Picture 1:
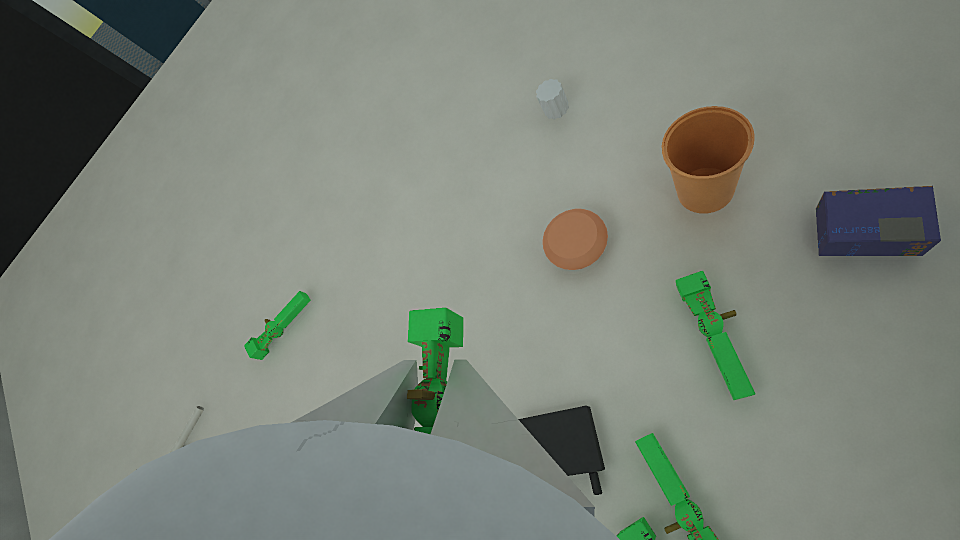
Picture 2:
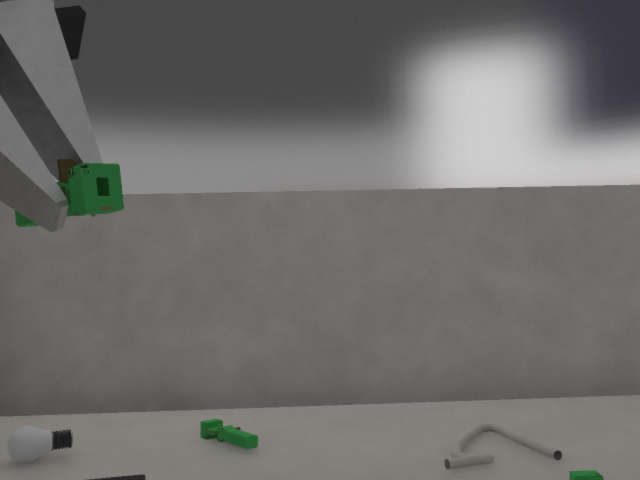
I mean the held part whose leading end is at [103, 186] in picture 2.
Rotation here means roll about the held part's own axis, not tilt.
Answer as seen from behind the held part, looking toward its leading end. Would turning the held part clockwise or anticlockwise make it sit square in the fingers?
Clockwise
